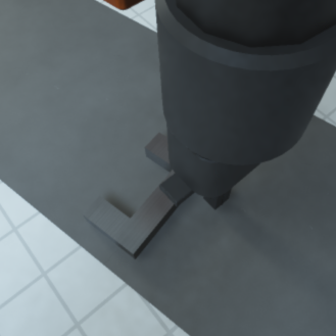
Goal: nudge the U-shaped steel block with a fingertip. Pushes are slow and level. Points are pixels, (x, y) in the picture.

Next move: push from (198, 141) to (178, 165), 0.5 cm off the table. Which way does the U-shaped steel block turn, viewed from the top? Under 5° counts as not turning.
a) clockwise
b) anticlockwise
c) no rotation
c
